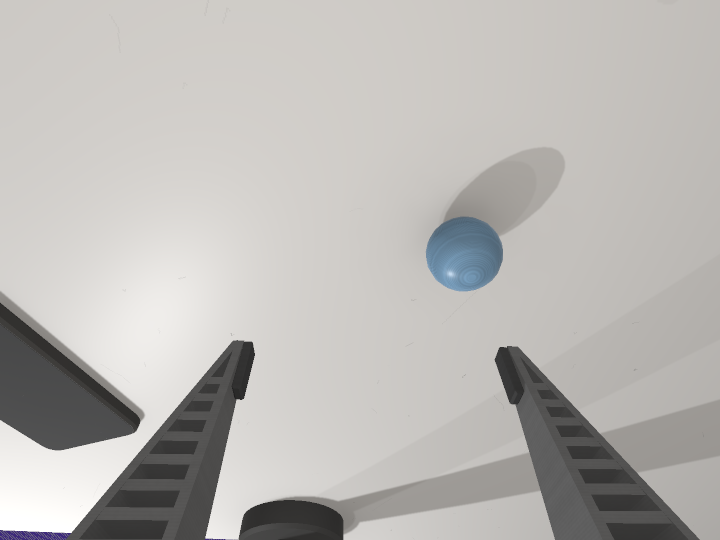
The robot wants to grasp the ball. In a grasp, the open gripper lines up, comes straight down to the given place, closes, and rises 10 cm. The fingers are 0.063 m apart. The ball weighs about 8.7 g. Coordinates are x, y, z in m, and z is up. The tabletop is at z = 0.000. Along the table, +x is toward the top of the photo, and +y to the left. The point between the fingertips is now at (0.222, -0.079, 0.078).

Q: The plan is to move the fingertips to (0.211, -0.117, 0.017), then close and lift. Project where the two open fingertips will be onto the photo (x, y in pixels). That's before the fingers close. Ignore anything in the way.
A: (387, 246) and (543, 251)

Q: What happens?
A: It's held firmly, and lifts cleanly.

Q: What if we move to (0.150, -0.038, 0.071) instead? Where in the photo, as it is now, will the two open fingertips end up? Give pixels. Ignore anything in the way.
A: (182, 459) and (347, 461)

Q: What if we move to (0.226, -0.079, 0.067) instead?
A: (259, 304) and (488, 310)

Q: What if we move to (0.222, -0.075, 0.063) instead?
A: (253, 306) and (470, 311)

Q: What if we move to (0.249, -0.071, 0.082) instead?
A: (194, 276) and (492, 284)
